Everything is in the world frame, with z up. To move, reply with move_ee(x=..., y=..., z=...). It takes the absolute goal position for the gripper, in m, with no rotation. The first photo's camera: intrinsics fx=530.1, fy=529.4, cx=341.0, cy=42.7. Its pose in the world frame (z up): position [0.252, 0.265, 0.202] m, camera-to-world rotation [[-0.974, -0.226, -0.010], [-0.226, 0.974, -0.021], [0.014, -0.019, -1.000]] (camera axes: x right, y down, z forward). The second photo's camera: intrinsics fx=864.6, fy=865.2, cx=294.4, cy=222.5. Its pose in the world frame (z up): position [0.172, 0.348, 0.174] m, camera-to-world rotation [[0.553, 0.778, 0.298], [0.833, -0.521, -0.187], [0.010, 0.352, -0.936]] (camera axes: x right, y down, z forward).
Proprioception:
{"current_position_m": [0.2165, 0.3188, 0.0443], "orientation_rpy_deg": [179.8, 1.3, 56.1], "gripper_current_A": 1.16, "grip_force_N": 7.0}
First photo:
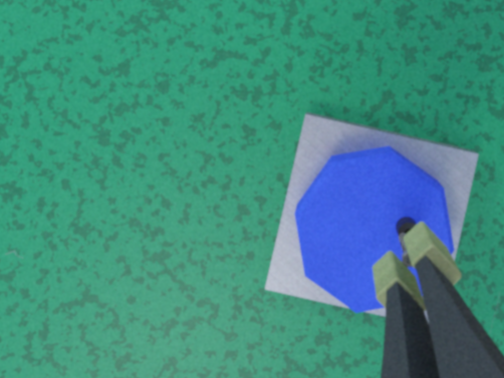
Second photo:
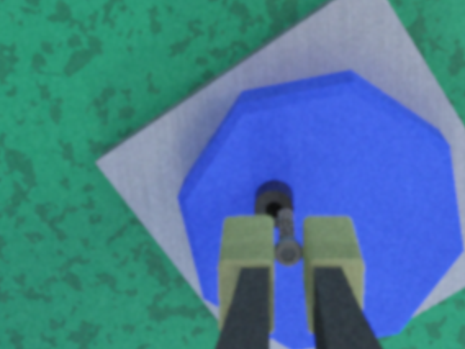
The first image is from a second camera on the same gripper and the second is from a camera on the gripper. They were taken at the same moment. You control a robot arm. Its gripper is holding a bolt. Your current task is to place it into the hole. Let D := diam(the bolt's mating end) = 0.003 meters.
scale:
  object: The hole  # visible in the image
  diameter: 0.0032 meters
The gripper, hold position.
move_ee(x=0.2165, y=0.3188, z=0.0443)

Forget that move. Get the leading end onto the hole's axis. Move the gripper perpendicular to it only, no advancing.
move_ee(x=0.2146, y=0.3175, z=0.0443)
